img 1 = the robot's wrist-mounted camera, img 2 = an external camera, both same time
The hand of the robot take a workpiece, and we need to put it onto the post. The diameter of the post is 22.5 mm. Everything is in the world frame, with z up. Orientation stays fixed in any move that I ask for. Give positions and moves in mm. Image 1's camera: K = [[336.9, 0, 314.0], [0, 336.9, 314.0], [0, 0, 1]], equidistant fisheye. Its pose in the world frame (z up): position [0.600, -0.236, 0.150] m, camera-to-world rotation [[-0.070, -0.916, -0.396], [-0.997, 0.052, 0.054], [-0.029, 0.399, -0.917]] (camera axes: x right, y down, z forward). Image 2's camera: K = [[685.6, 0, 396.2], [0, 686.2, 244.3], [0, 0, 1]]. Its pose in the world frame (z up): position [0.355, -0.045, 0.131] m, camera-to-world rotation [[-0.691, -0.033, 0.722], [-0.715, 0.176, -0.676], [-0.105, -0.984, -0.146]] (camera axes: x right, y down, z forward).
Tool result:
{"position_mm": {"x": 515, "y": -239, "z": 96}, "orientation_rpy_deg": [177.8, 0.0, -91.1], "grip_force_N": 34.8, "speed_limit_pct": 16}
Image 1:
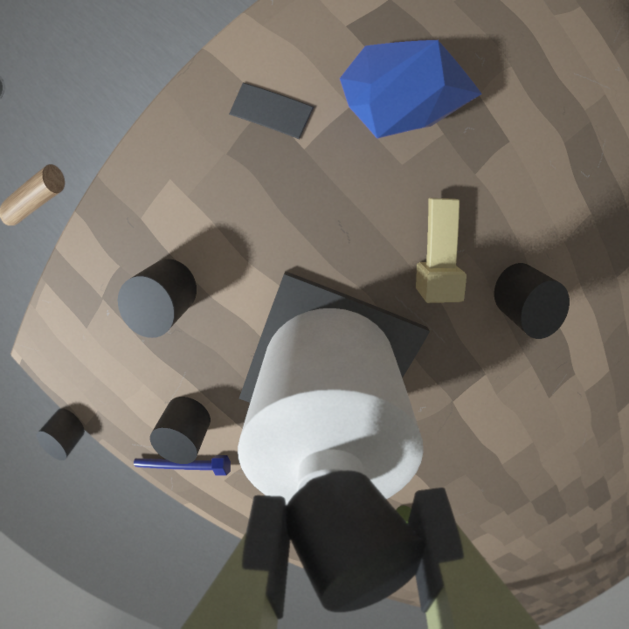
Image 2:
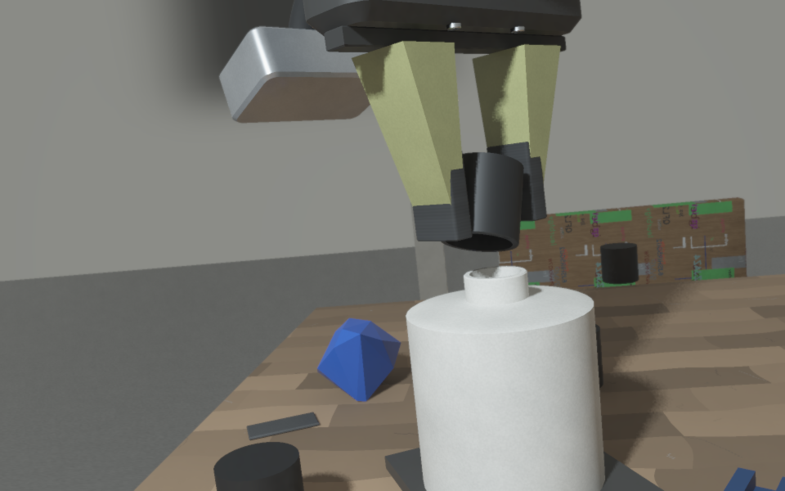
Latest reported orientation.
[177.8, 0.0, -91.1]
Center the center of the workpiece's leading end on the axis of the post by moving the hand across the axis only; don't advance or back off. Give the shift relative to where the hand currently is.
{"x": -6, "y": 0, "z": 0}
